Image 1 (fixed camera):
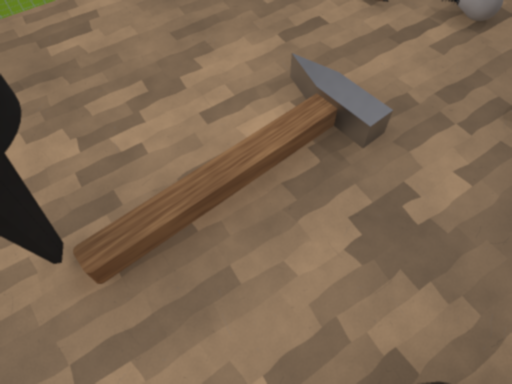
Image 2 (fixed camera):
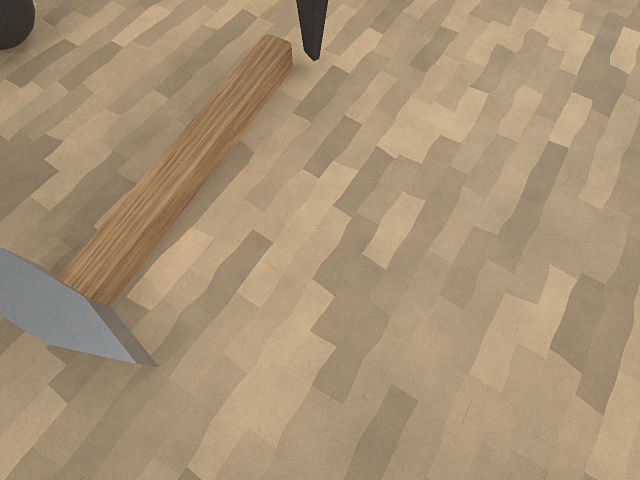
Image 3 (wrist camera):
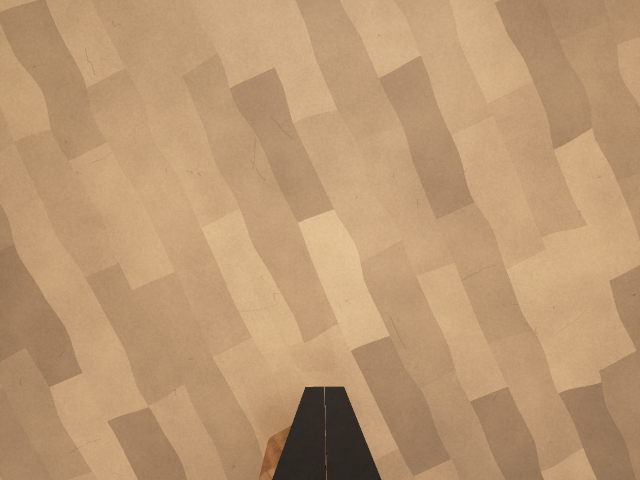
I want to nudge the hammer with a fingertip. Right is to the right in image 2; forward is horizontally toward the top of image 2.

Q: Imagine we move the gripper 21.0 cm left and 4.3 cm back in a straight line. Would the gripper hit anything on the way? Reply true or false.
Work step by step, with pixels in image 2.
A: Path of the gripper's tip: [311, 56] to [21, 95]
Height above the table: 0.6 cm to 0.6 cm
After 1.2 cm, a finger hits the hammer at [290, 43].
Answer: true
